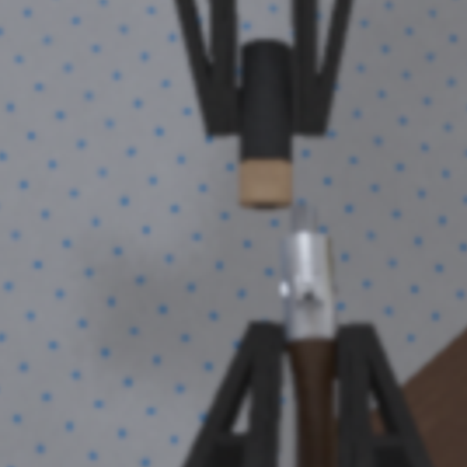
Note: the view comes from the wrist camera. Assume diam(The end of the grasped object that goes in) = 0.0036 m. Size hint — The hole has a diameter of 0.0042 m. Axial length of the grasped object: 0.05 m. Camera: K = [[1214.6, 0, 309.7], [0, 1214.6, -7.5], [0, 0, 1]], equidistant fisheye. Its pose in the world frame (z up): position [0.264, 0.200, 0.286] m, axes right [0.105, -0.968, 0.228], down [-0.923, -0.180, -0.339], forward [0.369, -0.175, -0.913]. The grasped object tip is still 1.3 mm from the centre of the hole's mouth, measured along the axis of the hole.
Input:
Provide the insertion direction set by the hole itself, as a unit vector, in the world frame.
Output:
[0.99, 0.11, 0.00]
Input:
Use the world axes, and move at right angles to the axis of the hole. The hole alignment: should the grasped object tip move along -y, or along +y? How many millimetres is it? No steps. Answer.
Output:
4.1 mm +y
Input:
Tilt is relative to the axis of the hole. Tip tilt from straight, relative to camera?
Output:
12° away from the camera.
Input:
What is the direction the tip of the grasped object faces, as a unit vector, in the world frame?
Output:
[0.97, 0.11, -0.21]
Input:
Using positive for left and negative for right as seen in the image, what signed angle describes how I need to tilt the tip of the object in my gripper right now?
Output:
-3°
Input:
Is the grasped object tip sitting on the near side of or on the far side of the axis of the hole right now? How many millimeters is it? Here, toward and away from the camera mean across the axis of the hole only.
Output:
Unclear from this view: somewhere between 14.0 mm to the near side and 2.0 mm to the near side. A closer look or another angle would help.
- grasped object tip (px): [303, 208]
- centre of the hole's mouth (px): [265, 206]
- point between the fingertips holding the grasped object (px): [311, 335]
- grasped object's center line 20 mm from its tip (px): [311, 348]
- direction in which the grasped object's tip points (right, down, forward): [-0.06, -0.85, 0.53]
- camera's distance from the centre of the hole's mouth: 17.3 cm
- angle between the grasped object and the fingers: 42°
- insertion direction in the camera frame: [0.00, -0.94, 0.35]
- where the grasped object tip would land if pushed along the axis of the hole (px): [303, 199]
